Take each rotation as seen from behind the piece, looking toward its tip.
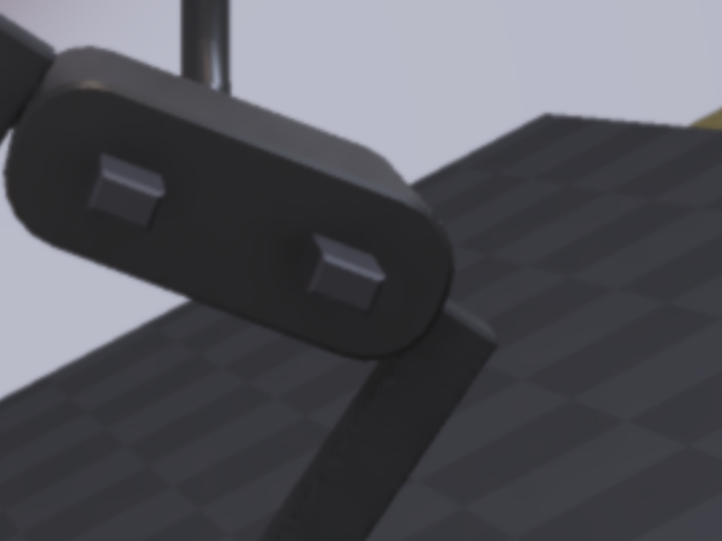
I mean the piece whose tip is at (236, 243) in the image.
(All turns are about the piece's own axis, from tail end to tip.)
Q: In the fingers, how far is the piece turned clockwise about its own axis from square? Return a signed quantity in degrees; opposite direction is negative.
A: 11.8
